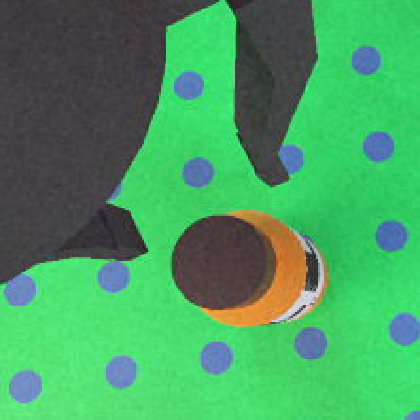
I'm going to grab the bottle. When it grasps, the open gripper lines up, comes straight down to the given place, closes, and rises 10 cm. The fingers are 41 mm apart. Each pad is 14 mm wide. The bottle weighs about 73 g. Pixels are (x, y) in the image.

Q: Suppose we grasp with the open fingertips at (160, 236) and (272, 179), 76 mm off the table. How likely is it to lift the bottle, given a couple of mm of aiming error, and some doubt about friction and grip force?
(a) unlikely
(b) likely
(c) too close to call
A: a
